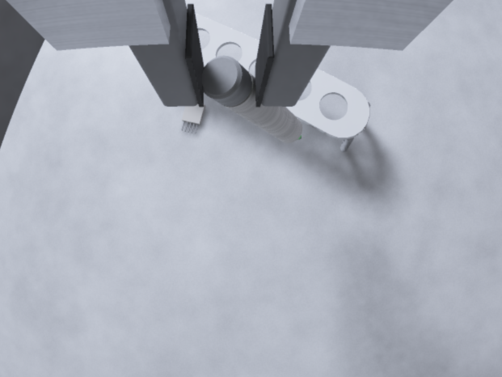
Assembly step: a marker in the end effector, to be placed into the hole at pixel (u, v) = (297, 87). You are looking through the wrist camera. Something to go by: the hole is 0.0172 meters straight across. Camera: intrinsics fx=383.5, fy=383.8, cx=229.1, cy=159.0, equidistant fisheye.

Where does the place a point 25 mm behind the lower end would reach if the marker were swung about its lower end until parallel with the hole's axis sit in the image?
(299, 126)
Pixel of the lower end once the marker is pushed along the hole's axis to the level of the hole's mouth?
(300, 145)
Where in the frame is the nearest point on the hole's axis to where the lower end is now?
(296, 75)
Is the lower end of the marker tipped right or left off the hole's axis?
Right
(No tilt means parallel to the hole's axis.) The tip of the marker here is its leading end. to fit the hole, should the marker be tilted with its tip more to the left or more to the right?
left
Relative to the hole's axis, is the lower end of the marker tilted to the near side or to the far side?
Far side
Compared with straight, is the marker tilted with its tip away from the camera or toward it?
It's tilted with its tip away from the camera.
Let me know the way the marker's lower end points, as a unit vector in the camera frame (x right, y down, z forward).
[0.39, 0.12, 0.91]
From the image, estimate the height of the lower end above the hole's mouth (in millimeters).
18.6 mm
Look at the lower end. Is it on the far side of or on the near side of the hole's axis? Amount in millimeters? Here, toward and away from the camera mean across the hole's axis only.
Near side, 35.4 mm
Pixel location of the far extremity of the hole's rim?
(296, 74)
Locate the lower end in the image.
(300, 138)
